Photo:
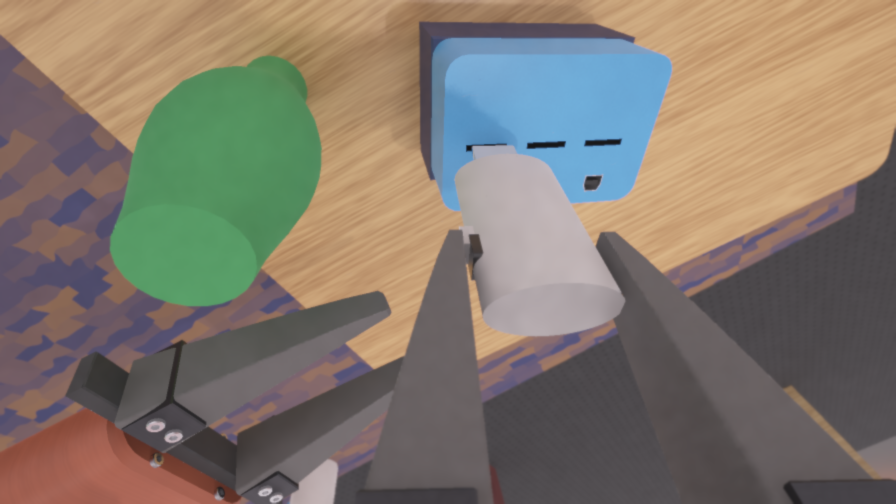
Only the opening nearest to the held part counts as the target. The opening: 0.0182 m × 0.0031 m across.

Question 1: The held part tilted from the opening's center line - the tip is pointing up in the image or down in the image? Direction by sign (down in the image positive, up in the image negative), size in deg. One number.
-3

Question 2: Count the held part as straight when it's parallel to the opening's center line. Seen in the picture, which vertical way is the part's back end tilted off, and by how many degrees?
Down, 3°

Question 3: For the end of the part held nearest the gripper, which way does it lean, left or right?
left

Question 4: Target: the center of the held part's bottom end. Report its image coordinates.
(492, 148)

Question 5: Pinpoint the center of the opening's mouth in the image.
(486, 147)

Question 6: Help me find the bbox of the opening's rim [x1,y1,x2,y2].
[465, 143, 507, 151]

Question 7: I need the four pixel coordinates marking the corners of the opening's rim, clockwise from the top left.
(466, 144), (507, 143), (506, 150), (465, 151)

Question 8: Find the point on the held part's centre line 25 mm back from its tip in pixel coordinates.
(503, 178)

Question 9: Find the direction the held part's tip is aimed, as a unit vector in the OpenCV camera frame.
[-0.10, -0.65, 0.76]

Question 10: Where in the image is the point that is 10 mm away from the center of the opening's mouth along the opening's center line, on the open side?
(492, 157)

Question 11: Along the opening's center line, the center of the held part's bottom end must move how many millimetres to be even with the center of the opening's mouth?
1.7 mm

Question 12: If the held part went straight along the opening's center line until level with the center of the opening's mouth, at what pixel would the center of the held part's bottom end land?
(491, 147)

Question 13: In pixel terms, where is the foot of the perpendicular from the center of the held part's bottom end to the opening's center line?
(487, 149)

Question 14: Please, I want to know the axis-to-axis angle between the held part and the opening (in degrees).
6
